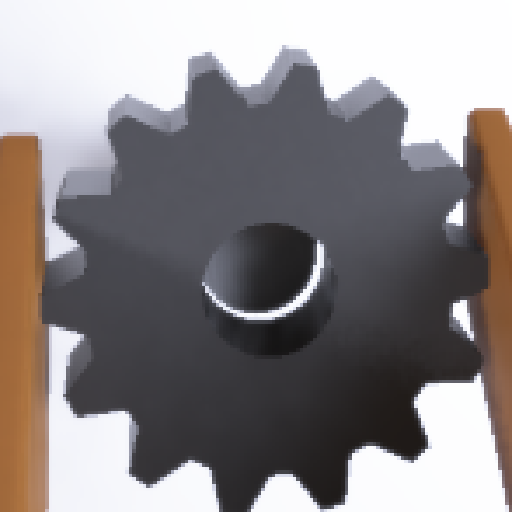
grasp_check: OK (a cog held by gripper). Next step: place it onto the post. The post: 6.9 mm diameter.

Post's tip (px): (258, 254)
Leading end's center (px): (260, 256)
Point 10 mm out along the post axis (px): (280, 280)
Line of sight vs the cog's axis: 9.5°
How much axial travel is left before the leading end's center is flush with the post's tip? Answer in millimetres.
Unclear from nearly end-on: about 0 to 16 mm. A look from the side would help.
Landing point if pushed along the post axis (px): (258, 253)
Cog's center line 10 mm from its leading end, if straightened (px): (283, 283)
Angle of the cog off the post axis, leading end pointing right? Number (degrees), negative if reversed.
4.4
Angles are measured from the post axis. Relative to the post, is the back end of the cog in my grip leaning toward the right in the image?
No
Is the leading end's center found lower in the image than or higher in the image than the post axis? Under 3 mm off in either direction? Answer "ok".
ok
